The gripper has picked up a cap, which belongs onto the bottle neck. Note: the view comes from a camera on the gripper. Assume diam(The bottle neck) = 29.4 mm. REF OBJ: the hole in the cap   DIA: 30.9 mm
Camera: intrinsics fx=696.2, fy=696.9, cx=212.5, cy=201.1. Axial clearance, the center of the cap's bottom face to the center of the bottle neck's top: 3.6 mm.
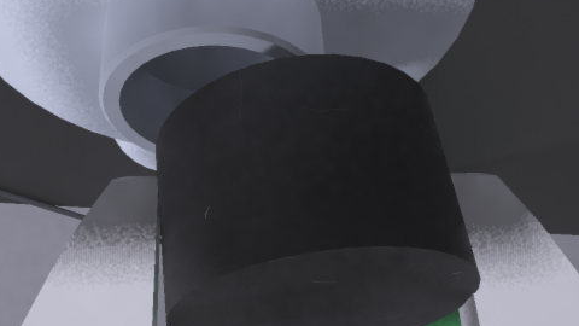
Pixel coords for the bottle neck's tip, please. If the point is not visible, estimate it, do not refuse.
(213, 107)
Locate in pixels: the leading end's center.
(291, 142)
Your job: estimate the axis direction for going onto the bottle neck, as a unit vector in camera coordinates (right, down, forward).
[0.00, -0.89, 0.46]
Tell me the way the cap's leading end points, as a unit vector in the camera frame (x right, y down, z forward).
[-0.09, -0.88, 0.47]
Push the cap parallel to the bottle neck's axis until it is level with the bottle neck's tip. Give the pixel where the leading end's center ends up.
(290, 119)
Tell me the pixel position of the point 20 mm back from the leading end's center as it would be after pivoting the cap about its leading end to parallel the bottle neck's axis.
(301, 287)
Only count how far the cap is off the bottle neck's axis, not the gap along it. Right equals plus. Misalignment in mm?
10.0 mm
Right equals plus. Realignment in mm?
-10.0 mm
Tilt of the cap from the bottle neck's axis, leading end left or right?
Left
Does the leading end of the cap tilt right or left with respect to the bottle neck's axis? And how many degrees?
Left, 5°
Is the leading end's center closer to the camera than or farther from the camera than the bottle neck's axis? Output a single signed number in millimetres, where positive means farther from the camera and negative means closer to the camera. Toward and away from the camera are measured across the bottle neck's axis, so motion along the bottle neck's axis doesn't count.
3.4
